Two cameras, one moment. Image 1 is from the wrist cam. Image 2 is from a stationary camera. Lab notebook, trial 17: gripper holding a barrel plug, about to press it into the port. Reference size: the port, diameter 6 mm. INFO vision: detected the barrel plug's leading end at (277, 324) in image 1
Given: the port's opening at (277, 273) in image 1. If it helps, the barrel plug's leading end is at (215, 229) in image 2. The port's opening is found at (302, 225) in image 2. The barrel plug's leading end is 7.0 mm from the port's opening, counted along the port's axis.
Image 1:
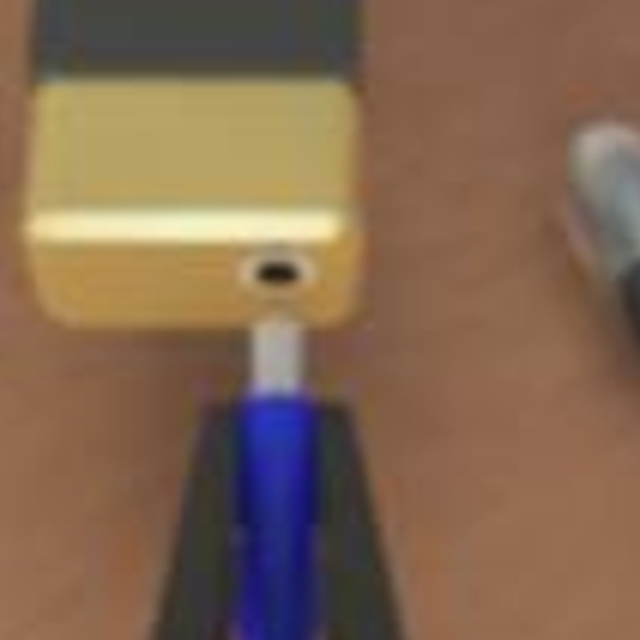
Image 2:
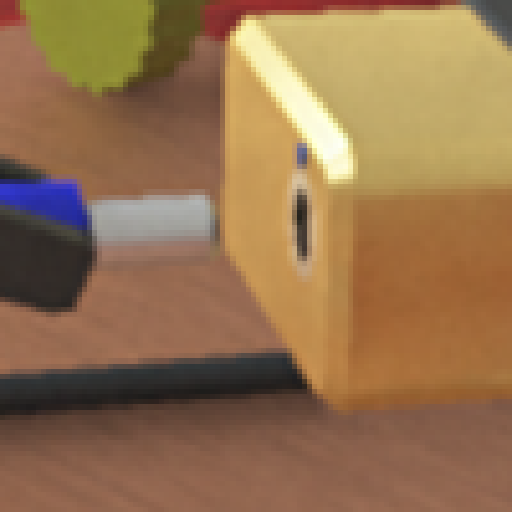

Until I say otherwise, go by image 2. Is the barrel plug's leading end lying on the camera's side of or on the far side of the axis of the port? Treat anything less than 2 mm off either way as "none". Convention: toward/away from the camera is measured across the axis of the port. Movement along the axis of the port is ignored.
none

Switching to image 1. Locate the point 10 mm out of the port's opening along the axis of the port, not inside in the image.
(277, 347)

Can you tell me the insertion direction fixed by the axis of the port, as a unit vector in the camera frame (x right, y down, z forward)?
[0.00, -0.91, 0.41]

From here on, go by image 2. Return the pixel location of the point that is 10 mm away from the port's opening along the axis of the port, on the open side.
(177, 232)

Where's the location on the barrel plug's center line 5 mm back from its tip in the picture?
(152, 233)

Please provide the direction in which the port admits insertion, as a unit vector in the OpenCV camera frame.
[0.95, -0.05, 0.29]

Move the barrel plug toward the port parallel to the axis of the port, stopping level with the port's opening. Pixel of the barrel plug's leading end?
(302, 224)

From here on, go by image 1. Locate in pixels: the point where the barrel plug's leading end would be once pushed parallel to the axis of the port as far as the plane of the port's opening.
(277, 273)
